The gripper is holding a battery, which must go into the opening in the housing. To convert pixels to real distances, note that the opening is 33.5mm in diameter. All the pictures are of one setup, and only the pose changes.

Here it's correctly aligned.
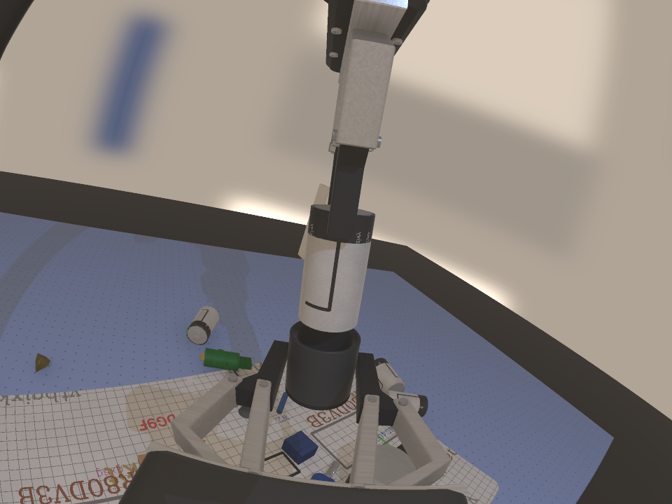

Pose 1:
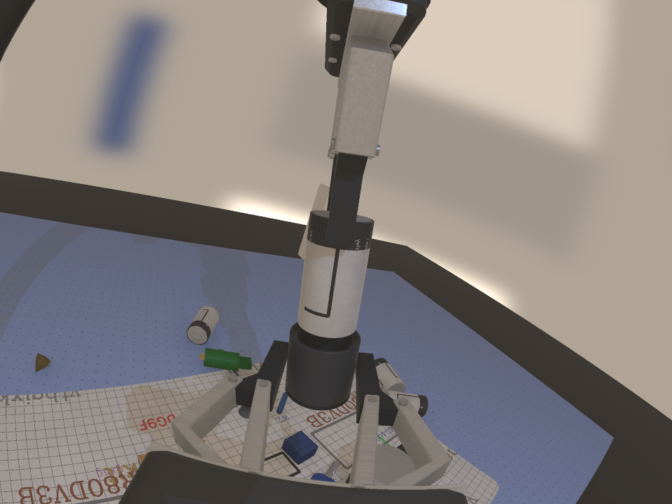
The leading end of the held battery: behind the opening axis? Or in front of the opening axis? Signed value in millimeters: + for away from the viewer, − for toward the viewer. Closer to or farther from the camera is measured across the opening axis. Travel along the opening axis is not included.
0.0

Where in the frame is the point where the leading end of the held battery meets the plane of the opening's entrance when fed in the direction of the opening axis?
x=325, y=333

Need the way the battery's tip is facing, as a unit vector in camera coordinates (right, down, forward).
[-0.14, 0.96, 0.24]

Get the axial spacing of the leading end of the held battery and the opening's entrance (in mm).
6.4

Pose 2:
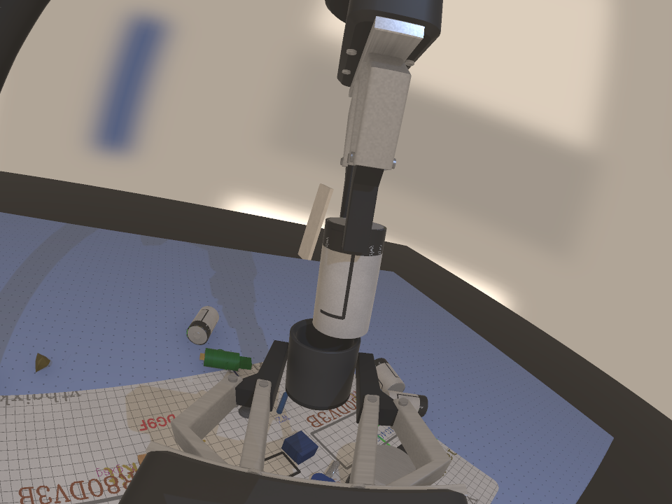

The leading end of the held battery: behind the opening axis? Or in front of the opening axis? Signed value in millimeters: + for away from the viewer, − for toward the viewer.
8.1

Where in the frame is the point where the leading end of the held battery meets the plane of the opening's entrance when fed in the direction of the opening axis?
x=339, y=329

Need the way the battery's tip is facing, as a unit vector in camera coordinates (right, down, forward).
[-0.14, 0.96, 0.24]

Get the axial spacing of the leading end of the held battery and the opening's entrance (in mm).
2.7

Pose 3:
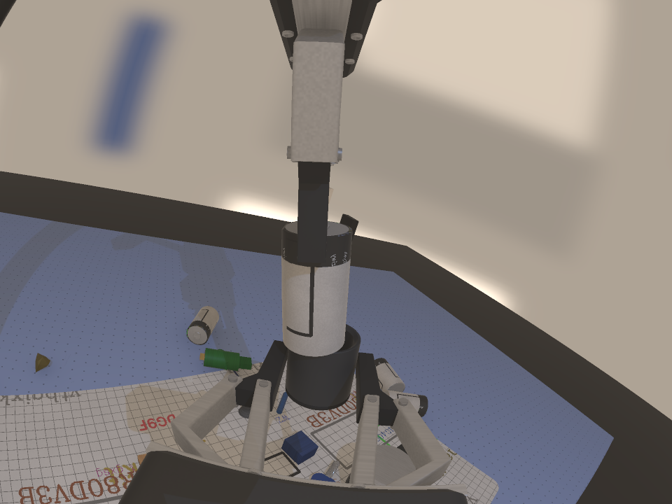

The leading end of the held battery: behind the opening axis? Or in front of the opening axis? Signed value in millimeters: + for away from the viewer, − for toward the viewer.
-10.9

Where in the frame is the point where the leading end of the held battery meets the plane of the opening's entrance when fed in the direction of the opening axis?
x=313, y=341

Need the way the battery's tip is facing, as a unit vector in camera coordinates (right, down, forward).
[-0.05, 0.95, 0.30]

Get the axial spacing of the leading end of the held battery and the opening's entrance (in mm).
1.7

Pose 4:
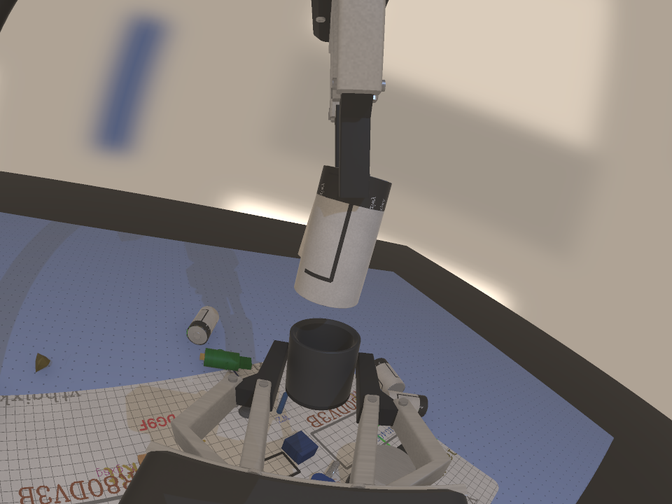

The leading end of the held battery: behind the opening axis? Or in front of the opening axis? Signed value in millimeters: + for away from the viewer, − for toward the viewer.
-12.0

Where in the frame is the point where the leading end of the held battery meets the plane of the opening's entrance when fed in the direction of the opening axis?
x=319, y=343

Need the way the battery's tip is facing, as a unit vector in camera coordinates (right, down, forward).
[-0.25, 0.94, 0.22]

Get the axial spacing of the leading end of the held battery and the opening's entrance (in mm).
29.0

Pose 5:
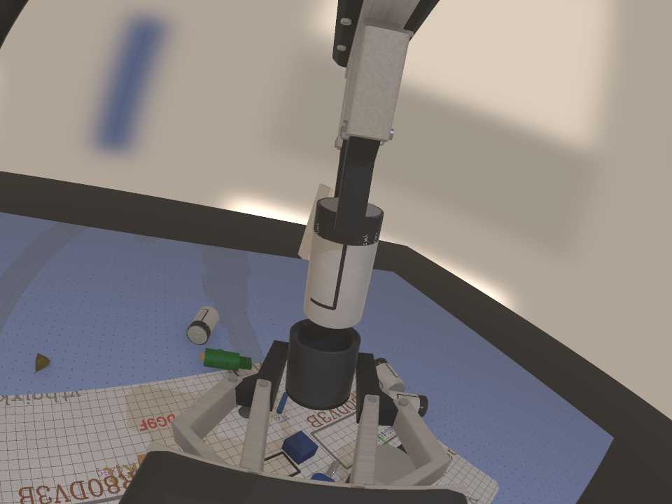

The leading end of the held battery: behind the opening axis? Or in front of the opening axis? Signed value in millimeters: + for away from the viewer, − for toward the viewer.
2.8

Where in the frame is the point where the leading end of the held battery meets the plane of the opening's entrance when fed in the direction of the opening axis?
x=329, y=332

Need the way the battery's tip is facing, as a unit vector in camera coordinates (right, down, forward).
[-0.15, 0.91, 0.39]

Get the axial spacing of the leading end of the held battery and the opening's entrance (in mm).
13.3

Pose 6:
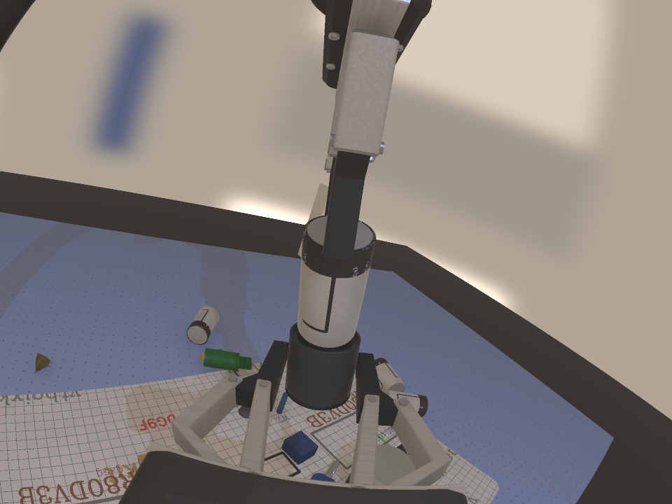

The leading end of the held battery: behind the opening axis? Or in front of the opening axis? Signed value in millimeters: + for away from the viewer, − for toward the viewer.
-0.1

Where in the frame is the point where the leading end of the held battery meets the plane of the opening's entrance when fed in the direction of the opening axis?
x=325, y=333

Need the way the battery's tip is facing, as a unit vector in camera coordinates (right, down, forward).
[-0.12, 0.83, 0.55]

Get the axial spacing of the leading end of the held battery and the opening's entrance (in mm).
5.4

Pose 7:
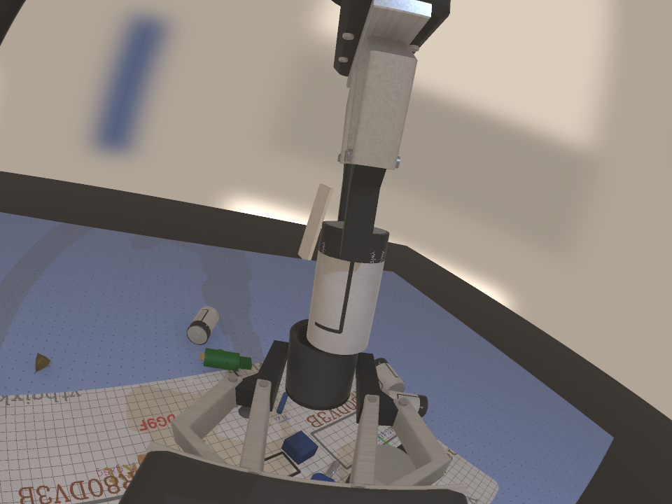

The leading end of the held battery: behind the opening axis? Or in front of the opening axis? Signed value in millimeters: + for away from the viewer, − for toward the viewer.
-10.6

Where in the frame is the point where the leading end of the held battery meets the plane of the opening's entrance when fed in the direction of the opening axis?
x=336, y=344

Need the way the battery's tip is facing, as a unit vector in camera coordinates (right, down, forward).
[-0.15, 0.97, 0.21]

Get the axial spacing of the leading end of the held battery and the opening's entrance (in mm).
3.3
